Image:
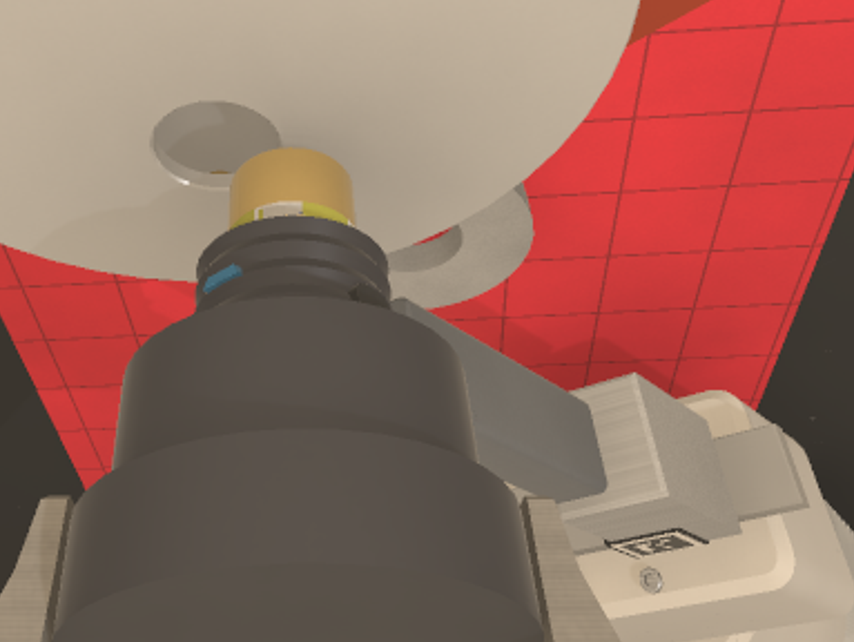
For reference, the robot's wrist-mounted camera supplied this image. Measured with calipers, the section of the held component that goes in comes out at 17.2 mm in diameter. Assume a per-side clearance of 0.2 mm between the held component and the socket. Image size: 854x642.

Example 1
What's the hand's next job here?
Shift the held component 11 mm left and 5 mm towards the camera. Then slide it straight in.
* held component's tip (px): (291, 186)
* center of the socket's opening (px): (216, 147)
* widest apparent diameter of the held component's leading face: 116 px
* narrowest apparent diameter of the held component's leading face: 73 px
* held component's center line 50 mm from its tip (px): (297, 586)
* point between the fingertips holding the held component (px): (297, 511)
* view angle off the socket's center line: 48.4 deg
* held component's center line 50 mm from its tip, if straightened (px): (288, 581)
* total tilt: 1.6 deg
